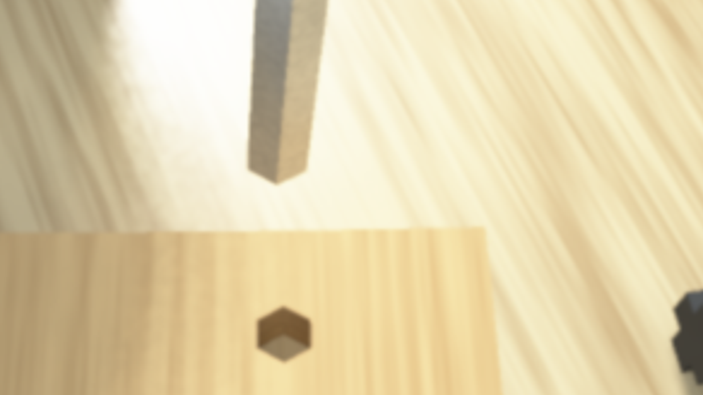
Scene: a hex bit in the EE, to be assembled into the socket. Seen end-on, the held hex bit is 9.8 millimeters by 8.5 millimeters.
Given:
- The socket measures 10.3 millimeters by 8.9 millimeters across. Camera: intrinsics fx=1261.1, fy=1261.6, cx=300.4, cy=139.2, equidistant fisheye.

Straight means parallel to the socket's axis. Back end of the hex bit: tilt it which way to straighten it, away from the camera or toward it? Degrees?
Away from the camera, 2°
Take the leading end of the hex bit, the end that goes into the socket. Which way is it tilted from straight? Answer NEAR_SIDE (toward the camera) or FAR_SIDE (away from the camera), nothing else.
FAR_SIDE
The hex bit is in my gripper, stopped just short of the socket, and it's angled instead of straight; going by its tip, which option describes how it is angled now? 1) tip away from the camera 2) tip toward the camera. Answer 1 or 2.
1
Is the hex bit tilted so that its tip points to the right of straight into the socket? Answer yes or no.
no
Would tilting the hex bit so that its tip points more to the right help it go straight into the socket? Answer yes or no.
yes
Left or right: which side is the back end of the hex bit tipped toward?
Right
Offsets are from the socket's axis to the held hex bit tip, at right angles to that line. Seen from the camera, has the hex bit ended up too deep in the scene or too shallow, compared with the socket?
Too deep
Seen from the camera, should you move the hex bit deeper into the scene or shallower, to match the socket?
Shallower
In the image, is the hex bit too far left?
Yes
